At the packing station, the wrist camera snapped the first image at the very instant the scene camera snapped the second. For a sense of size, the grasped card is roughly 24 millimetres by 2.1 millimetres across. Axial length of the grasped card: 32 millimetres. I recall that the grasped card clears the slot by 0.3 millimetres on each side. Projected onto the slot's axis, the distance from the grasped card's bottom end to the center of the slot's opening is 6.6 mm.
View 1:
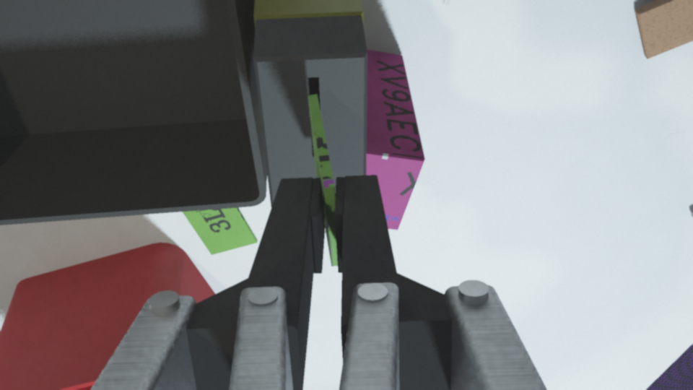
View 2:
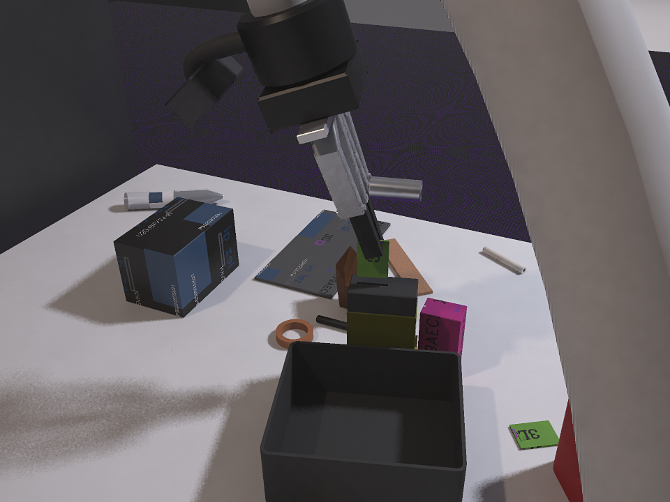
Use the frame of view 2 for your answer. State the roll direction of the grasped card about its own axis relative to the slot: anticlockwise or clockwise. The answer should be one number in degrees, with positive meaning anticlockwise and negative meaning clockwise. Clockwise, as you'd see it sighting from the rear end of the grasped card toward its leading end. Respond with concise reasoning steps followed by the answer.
Across its leading end, its midline runs from [357, 276] to [388, 277]
Matched to the slot, that would run from [357, 275] to [387, 278]
So it's rolled about 2° anticlockwise
So: 2
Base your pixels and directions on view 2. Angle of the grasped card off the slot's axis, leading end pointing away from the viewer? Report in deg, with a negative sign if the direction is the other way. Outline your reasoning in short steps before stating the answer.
If it were straight, the grasped card would be seen about 56° from end-on
It's seen about 61° from end-on
Its rear end leans 61 - 56 = 5° away from the viewer, so its leading end points toward the viewer
So: -5
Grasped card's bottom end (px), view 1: [316, 135]
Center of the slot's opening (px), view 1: [315, 118]
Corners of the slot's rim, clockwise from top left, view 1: [307, 77], [318, 77], [322, 156], [312, 156]
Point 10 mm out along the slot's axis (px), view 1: [316, 144]
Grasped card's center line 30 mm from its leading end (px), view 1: [331, 222]
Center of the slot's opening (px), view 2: [372, 283]
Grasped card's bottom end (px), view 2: [372, 277]
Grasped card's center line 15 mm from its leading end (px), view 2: [372, 259]
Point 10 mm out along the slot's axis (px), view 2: [372, 273]
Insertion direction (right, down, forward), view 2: [0.02, 0.86, 0.52]
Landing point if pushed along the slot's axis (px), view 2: [372, 283]
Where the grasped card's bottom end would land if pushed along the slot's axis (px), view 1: [315, 118]
